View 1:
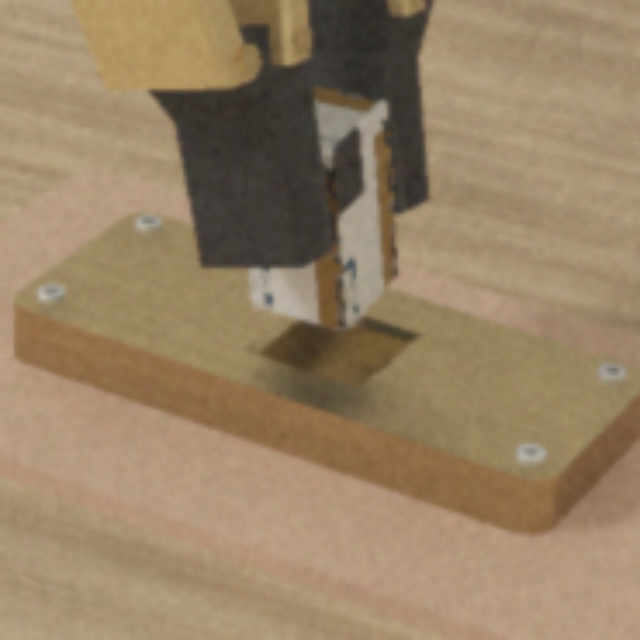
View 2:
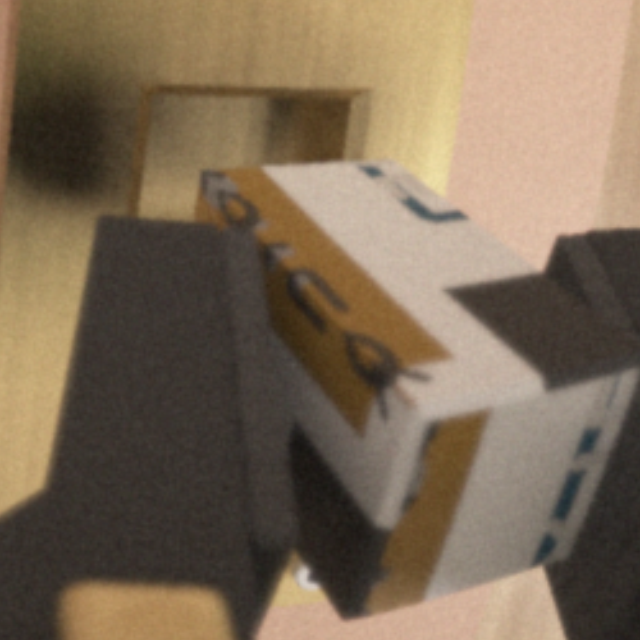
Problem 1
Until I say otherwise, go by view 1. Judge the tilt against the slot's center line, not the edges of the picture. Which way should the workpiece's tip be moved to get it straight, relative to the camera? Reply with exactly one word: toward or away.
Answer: toward
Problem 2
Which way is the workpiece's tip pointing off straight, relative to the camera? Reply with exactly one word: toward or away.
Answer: away
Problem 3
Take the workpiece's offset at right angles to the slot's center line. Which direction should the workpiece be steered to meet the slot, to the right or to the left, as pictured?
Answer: It should be steered to the right.
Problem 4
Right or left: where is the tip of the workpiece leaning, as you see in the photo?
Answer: right
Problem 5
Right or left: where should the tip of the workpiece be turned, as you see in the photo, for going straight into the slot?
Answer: left
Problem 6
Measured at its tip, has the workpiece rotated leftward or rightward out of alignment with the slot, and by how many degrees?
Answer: Rightward, 7°
